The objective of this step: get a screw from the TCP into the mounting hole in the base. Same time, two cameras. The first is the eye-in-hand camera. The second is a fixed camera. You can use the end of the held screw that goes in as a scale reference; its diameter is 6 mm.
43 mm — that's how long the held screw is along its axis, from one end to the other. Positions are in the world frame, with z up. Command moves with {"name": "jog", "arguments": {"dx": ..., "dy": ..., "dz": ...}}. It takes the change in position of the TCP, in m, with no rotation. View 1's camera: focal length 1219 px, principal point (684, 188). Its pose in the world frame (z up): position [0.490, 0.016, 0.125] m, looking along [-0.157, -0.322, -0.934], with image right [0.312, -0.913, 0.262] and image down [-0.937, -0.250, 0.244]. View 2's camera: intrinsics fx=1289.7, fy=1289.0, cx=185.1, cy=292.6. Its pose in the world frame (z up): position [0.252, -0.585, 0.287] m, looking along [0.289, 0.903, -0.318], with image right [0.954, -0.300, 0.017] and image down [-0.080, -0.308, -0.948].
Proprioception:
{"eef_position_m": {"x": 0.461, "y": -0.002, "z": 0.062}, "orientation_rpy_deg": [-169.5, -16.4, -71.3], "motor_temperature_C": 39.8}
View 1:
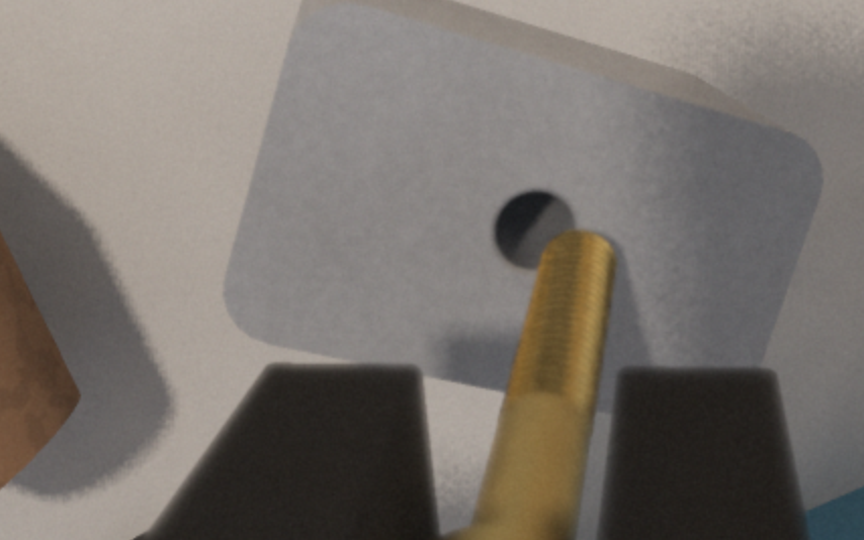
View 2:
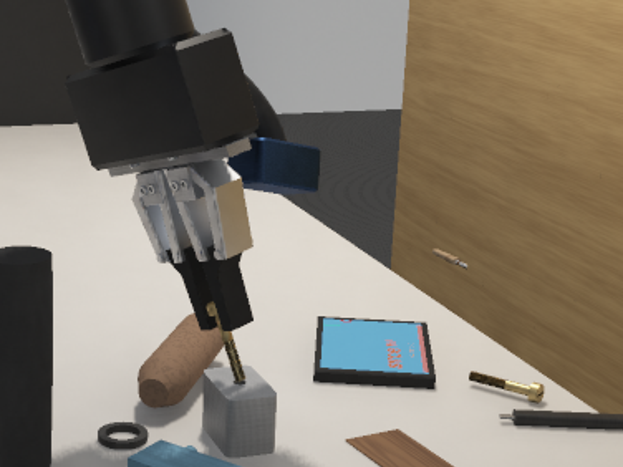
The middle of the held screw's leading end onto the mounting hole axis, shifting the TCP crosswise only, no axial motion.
{"name": "jog", "arguments": {"dx": 0.001, "dy": 0.003, "dz": 0.000}}
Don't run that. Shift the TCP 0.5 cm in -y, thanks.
{"name": "jog", "arguments": {"dx": 0.000, "dy": -0.005, "dz": 0.000}}
